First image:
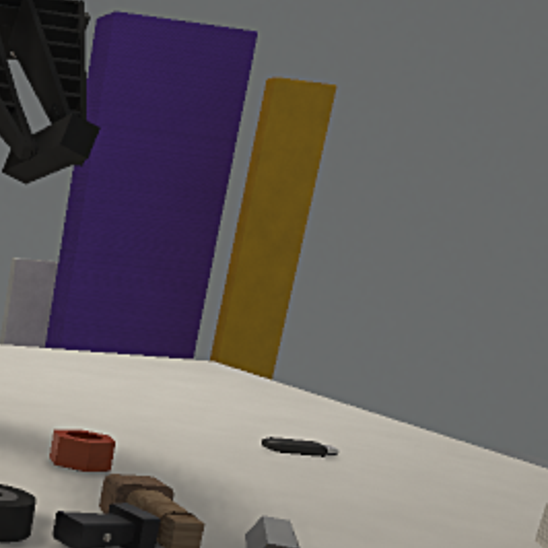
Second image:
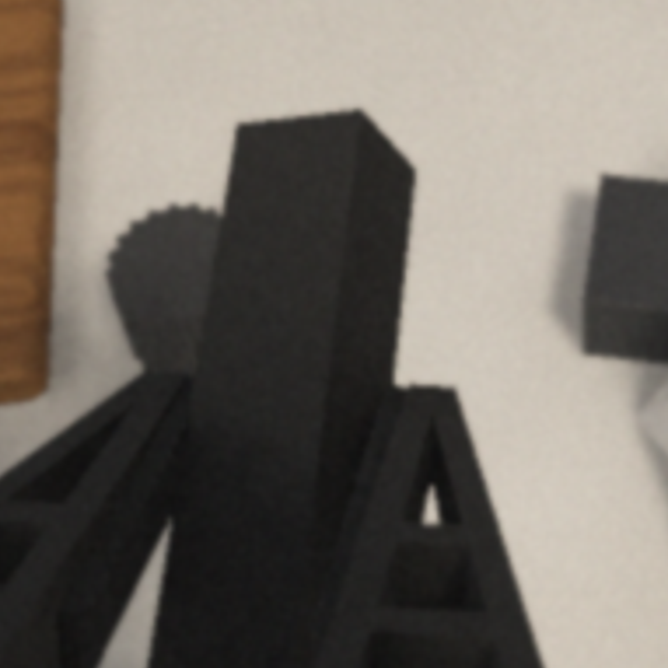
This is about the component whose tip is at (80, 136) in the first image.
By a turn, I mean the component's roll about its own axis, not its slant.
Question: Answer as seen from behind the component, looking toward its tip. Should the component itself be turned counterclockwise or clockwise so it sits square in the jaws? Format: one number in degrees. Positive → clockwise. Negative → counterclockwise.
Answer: +19
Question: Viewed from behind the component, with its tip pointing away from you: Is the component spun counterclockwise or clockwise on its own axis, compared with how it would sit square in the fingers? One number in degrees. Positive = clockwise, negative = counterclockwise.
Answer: -19
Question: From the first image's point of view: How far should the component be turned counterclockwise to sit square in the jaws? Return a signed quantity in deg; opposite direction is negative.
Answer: +19
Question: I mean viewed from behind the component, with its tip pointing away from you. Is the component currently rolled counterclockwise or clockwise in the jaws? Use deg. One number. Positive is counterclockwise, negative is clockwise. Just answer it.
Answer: +19
